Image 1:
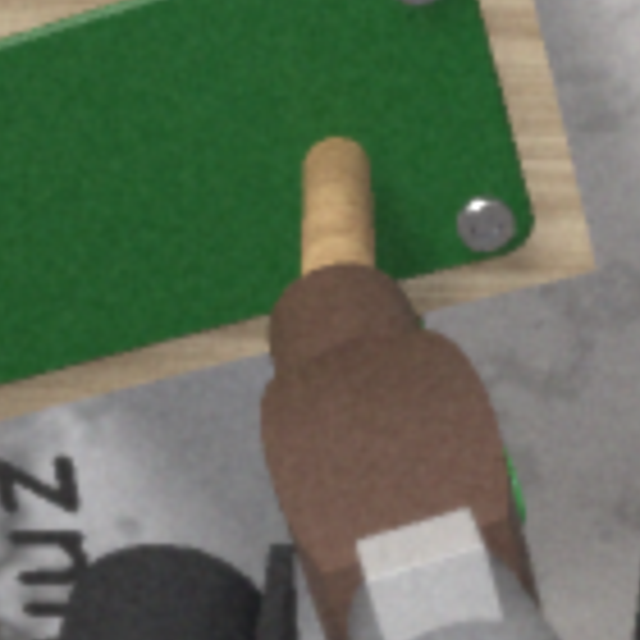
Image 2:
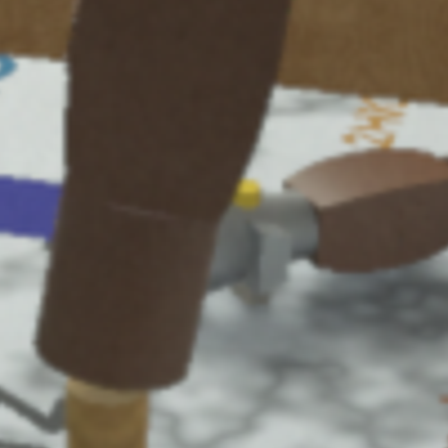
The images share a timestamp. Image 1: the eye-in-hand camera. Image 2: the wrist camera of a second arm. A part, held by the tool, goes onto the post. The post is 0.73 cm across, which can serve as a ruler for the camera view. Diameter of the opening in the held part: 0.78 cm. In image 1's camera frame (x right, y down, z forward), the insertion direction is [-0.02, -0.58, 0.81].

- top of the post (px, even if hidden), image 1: (339, 315)
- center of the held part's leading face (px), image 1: (341, 330)
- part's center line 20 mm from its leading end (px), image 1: (375, 434)
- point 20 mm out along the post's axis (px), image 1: (342, 439)
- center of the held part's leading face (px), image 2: (110, 359)
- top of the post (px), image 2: (108, 384)
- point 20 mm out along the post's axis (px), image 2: (114, 171)
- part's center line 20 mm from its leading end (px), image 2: (153, 140)
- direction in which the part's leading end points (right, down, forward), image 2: [-0.15, 0.89, 0.42]
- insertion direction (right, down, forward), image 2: [0.01, 0.87, 0.49]
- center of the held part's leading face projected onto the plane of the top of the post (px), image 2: (109, 385)
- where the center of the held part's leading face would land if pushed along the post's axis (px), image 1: (341, 316)

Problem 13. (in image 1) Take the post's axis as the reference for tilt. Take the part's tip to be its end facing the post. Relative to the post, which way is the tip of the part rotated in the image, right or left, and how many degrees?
Left, 7 degrees

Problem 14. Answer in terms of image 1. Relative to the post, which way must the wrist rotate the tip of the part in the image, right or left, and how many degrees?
Right, 7 degrees

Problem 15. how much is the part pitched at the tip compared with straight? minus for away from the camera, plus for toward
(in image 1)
-6°

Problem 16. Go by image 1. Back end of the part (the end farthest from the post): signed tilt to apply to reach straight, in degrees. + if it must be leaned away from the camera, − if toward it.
6°

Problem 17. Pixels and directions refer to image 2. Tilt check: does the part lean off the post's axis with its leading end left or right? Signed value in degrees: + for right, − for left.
-9
